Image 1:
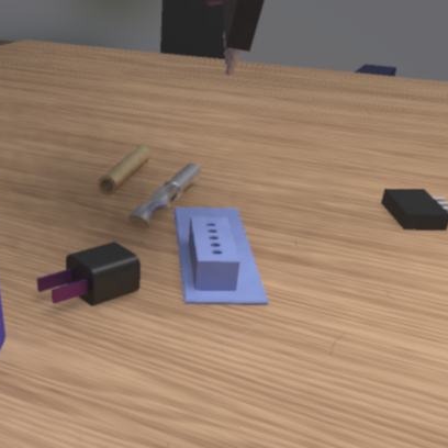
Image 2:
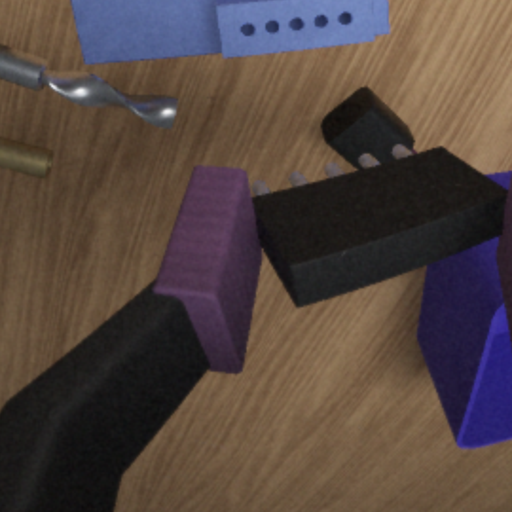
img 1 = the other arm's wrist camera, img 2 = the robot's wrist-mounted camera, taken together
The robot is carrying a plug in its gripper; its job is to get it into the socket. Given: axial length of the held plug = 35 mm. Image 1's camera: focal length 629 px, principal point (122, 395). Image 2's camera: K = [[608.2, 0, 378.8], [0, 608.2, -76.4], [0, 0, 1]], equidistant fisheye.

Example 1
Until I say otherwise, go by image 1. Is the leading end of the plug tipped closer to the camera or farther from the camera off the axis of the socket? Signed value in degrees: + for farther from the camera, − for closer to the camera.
+14
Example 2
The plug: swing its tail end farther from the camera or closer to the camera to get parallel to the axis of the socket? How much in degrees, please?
Farther, 14°
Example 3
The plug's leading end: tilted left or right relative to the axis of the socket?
Left
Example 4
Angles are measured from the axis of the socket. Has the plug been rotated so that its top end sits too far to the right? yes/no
yes
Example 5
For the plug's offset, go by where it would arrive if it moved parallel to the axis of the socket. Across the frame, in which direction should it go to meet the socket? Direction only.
right
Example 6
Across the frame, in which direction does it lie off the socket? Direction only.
left
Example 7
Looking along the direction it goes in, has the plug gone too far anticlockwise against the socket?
No
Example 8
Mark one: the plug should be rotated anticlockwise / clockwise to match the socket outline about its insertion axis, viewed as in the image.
anticlockwise
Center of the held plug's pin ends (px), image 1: (227, 54)
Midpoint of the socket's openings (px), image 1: (213, 237)
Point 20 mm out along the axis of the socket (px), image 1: (217, 195)
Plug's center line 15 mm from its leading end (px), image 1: (238, 14)
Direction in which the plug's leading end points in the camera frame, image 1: [-0.14, 0.61, 0.78]
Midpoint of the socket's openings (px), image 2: (296, 24)
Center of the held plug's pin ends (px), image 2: (331, 169)
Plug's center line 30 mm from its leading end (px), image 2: (398, 238)
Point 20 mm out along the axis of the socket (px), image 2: (302, 51)
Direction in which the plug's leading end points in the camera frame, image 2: [-0.44, -0.06, 0.89]
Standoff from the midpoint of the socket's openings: 76.9 mm
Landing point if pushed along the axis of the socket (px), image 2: (297, 28)
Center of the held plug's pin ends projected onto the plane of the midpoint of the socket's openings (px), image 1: (210, 237)
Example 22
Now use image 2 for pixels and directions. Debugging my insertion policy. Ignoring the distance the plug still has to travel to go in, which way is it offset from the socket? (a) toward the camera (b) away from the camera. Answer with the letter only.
b
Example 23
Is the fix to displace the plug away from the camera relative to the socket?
No
